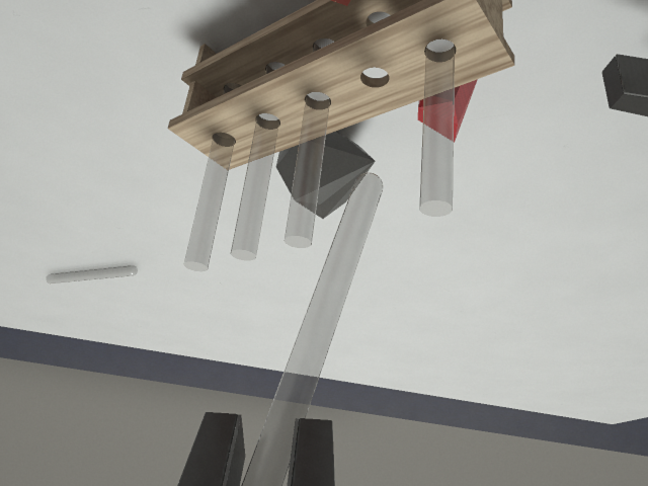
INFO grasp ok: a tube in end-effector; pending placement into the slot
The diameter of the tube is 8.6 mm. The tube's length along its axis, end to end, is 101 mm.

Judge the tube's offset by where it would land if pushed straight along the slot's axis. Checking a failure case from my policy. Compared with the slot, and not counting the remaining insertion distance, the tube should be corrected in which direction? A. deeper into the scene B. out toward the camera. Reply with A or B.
A
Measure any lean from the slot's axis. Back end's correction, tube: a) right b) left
a
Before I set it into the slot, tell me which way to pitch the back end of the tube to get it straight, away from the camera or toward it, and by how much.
Away from the camera by 5°
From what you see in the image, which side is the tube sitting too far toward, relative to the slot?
The right
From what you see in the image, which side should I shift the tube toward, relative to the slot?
The left
